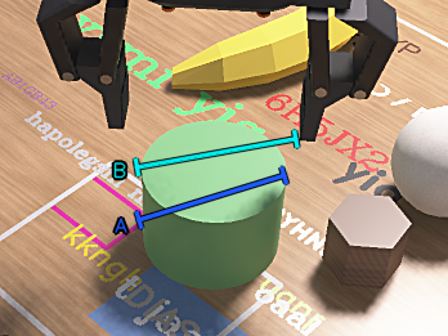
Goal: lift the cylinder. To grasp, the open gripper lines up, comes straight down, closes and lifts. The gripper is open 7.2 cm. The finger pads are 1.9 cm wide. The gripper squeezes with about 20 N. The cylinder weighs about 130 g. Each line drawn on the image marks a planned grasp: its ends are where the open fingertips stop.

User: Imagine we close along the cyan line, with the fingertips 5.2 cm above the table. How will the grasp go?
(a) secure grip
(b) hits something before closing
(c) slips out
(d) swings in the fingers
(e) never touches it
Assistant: e
